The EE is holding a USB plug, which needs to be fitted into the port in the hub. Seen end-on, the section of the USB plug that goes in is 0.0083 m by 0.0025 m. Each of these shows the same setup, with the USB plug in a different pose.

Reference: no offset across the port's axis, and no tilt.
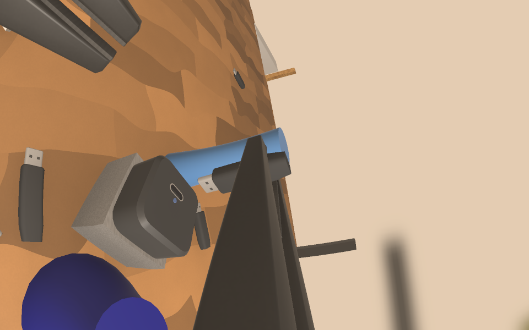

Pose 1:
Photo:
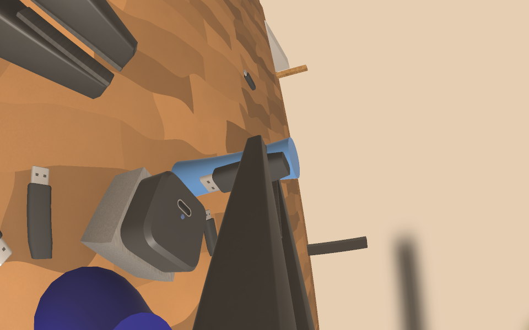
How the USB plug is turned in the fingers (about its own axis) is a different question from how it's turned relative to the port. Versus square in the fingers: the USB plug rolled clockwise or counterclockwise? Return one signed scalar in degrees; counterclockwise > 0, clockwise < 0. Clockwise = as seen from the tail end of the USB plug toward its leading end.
-3
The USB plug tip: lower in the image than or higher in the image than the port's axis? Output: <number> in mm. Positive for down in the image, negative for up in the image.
-7.5
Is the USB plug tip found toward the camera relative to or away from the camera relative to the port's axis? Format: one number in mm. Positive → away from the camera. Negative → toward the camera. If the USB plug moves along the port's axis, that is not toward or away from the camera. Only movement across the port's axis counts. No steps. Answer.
3.0
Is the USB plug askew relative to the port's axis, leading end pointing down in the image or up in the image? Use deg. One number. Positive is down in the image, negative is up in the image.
0
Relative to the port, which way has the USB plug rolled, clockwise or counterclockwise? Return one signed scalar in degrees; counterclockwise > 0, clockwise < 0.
-3
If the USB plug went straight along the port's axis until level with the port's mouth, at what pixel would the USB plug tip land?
[184, 190]

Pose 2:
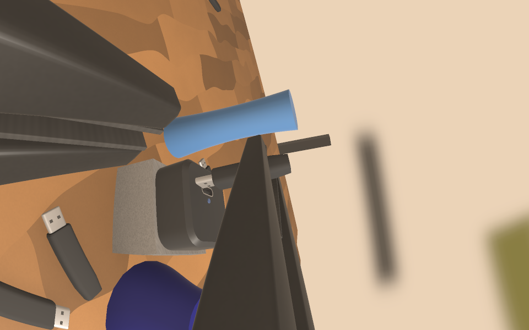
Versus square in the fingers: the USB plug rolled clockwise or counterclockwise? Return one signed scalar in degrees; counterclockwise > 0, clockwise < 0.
27
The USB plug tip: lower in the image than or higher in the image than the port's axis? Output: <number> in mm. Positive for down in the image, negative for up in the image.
-3.8
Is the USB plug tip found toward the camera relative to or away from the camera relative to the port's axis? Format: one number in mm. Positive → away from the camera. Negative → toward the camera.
-10.1
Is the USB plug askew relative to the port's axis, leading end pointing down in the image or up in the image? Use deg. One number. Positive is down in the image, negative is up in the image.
-3
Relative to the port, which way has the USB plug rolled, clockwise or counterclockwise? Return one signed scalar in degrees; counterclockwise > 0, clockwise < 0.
1
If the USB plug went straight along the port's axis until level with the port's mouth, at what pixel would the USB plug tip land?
[193, 184]

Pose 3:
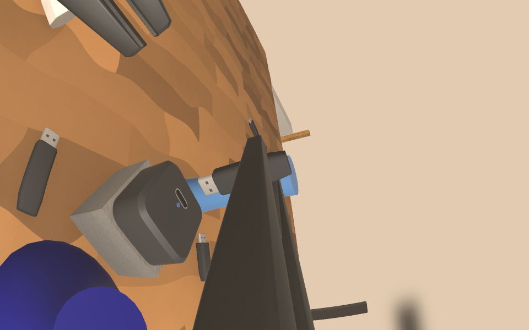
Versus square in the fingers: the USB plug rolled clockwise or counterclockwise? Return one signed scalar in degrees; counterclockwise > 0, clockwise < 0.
-14
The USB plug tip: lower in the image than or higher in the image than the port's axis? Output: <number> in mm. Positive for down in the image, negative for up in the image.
-2.4
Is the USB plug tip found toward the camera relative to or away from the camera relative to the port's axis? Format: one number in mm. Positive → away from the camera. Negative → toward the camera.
-1.2
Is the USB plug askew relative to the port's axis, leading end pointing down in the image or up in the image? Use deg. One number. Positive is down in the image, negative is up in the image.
1
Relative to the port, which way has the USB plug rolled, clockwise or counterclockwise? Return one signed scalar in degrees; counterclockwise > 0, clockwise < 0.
1
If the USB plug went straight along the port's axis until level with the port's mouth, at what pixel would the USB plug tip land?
[178, 193]

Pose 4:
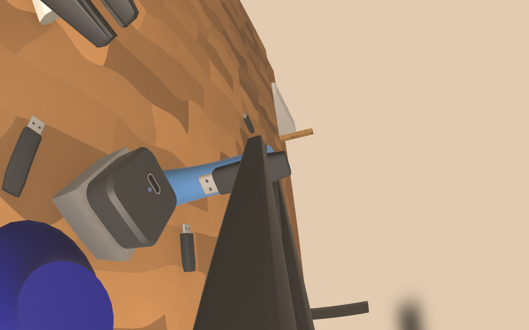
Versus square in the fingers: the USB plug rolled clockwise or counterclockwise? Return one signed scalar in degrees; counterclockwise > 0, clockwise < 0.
-24
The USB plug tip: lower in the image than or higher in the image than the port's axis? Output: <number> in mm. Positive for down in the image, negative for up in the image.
6.1
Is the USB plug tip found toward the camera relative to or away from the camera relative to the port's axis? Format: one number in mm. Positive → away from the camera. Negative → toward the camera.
2.6
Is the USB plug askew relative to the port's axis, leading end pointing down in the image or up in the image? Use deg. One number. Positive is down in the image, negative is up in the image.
0
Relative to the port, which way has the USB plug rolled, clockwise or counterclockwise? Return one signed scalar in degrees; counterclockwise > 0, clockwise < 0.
-8
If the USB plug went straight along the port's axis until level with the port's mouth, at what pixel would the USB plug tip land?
[161, 196]

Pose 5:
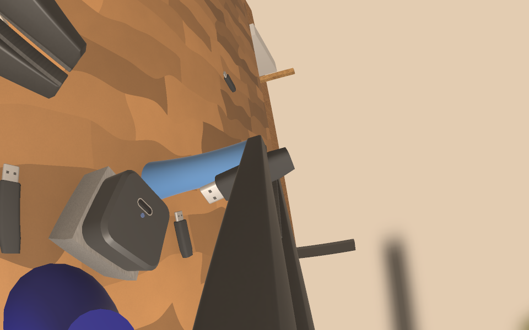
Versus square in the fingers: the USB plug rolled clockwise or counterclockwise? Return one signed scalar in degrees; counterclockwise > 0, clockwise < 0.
-6
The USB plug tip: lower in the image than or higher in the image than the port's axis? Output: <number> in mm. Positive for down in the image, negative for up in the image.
1.4
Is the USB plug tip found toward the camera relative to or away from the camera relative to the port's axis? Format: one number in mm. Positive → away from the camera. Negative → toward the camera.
3.2
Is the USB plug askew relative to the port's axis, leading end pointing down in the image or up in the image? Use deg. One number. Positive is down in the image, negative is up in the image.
9
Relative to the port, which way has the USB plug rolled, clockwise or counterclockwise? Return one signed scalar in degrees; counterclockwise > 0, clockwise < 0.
-6
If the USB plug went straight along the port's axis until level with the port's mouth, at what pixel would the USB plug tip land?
[150, 209]

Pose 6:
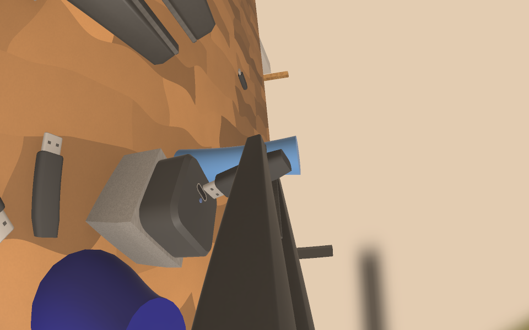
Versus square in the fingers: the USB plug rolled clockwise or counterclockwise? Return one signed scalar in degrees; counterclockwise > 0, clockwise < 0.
0
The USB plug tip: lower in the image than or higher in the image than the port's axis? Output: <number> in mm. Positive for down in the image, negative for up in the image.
0.3
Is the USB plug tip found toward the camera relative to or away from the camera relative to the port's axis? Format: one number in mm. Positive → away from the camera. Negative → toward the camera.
-1.4
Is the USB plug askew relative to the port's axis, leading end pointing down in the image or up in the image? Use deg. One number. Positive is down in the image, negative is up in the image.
11
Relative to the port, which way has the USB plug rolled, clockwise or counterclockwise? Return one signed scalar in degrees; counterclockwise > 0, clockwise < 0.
0
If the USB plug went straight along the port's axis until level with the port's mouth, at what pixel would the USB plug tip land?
[200, 193]

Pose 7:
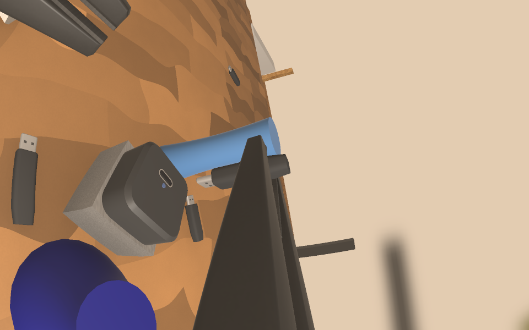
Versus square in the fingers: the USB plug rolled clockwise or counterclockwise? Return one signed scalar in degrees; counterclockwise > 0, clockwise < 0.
25
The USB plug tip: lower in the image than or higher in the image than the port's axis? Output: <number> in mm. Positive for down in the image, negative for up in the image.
6.0
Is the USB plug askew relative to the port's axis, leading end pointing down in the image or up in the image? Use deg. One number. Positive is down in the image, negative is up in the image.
-3
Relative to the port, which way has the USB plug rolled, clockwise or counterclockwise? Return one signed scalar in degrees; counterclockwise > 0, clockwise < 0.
25
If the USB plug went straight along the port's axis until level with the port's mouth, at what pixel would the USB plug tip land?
[169, 191]
